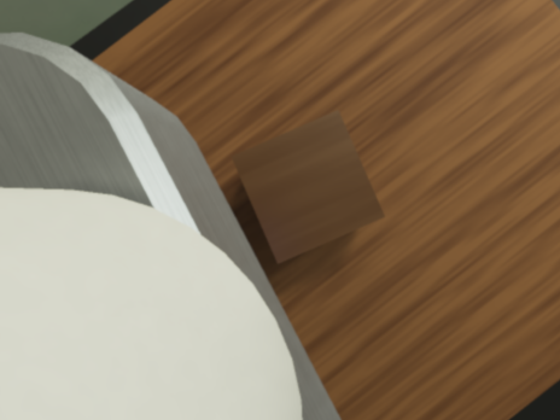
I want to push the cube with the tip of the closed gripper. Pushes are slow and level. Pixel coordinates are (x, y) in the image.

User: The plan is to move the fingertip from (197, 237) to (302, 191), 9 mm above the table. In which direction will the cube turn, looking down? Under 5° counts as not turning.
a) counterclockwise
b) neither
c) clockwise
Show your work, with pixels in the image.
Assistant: In the image, it goes mostly right.
The center of mass is at (308, 188).
The push's line passes through the center of mass.
Pushing right, through the center of mass, slides it with almost no turn.
Answer: b
